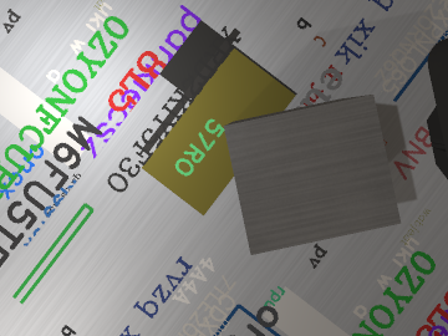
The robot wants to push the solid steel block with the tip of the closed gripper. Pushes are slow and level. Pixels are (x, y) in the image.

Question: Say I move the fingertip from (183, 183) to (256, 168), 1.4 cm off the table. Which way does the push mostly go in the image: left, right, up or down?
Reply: right

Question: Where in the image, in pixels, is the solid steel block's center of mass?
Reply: (303, 163)

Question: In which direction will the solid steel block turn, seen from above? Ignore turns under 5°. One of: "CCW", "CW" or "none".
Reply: none
